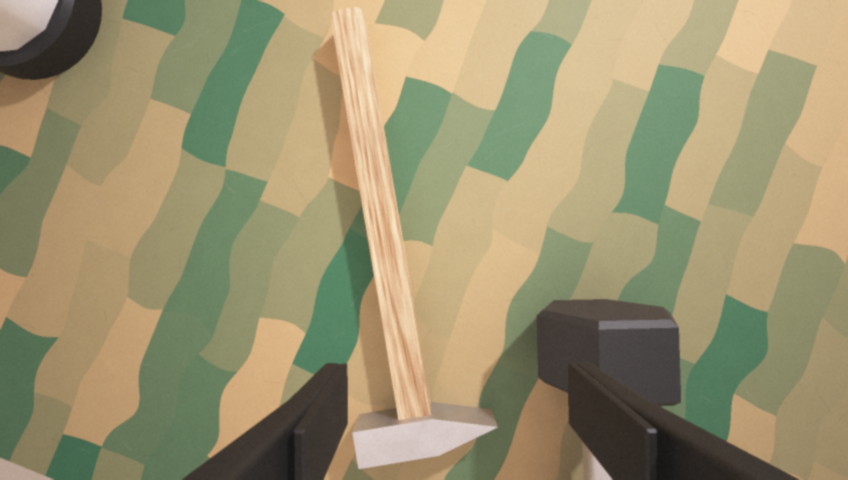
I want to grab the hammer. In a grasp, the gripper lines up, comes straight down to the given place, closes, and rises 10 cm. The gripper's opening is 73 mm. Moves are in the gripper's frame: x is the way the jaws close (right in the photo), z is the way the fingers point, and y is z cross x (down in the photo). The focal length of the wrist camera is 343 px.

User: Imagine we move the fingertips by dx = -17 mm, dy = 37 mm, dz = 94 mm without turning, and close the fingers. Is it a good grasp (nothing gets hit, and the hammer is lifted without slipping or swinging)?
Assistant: Yes.

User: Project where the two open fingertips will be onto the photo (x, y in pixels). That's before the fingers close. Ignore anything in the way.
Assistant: [355, 386] and [476, 386]

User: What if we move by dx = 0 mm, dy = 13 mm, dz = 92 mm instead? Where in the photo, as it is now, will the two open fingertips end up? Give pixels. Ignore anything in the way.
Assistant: [383, 347] and [504, 347]

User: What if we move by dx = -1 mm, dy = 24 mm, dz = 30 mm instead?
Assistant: [363, 418] and [537, 418]

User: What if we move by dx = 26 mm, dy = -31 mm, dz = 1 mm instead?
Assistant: [424, 300] and [641, 299]
